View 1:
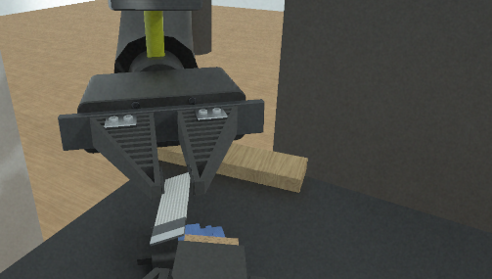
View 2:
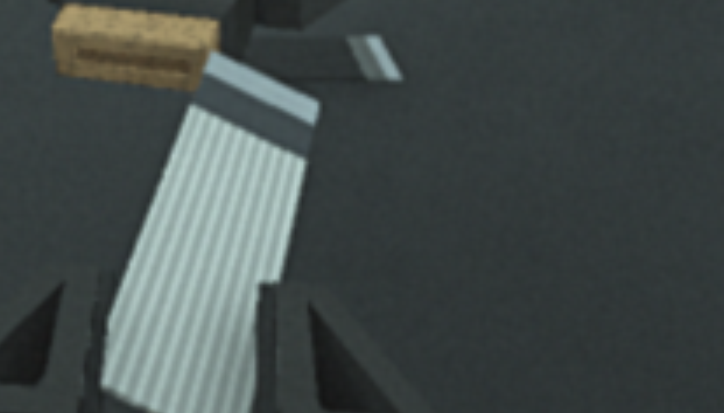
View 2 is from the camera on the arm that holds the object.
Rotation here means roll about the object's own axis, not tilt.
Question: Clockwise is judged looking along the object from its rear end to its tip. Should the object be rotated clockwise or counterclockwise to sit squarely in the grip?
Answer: counterclockwise

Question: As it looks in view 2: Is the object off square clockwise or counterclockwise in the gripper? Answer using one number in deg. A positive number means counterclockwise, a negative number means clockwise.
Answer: -19

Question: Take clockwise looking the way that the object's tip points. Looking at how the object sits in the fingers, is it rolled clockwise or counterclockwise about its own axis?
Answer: clockwise

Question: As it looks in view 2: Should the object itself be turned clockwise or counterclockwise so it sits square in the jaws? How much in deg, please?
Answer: 19° counterclockwise
